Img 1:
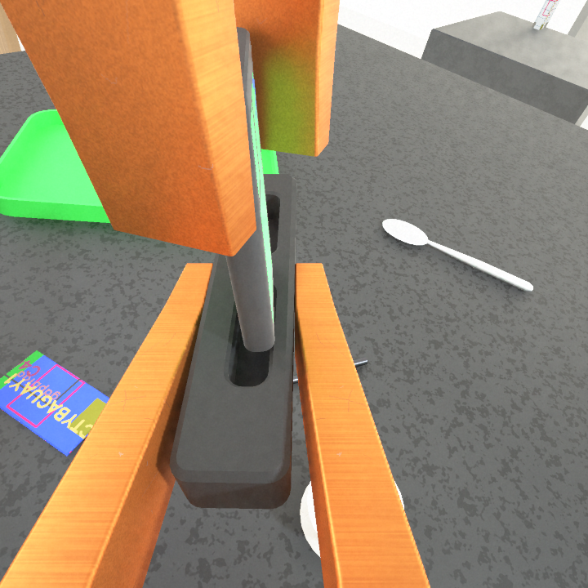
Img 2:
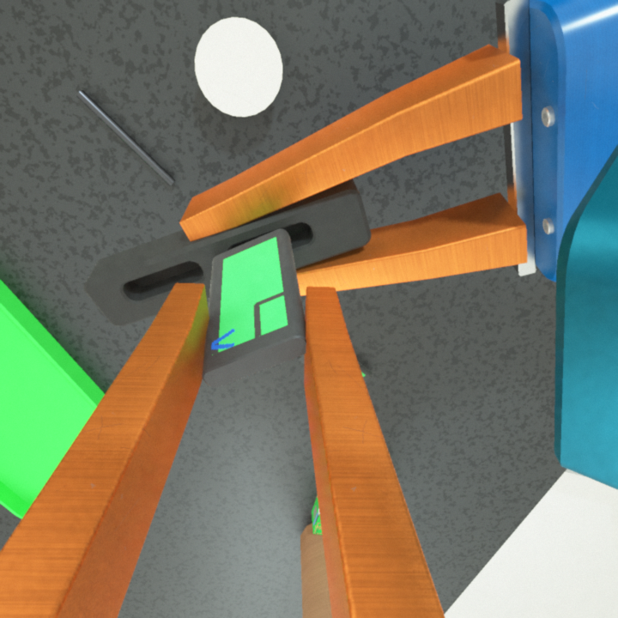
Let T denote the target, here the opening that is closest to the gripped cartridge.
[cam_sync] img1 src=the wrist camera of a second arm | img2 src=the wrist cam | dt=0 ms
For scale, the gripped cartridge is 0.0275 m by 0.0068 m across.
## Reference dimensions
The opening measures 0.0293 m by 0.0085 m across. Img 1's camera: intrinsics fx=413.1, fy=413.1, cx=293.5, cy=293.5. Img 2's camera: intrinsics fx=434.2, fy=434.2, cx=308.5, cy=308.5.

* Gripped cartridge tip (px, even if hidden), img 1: [259, 304]
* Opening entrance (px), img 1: [252, 327]
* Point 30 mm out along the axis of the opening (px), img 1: [239, 219]
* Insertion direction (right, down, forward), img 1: [0.00, 0.69, 0.73]
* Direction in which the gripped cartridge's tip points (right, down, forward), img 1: [0.03, 0.67, 0.74]
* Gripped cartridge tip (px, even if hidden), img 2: [251, 249]
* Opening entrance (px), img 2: [271, 245]
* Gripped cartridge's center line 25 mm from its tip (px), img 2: [252, 293]
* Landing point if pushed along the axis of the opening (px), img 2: [251, 249]
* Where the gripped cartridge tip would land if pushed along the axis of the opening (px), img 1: [259, 305]
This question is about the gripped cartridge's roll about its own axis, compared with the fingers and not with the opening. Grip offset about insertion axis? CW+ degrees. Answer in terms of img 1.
-24°
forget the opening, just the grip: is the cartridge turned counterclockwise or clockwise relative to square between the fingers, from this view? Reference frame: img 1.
counterclockwise
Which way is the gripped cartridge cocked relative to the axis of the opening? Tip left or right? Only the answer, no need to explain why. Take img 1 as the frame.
Right
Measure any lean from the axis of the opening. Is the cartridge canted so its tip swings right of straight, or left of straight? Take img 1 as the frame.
Right
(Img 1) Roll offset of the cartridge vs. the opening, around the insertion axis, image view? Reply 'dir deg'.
ccw 4
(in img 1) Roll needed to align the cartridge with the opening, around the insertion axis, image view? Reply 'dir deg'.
cw 4
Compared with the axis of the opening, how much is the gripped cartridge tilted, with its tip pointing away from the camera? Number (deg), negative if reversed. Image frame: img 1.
1
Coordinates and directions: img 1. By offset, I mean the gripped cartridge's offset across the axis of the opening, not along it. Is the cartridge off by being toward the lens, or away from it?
Away from the lens, 6.5 mm.
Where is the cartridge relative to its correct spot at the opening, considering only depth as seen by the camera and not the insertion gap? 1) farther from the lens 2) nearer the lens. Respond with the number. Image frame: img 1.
1
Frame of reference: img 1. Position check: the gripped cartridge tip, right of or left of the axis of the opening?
Right
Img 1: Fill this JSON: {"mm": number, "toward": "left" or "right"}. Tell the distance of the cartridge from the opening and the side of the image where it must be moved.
{"mm": 2.2, "toward": "left"}
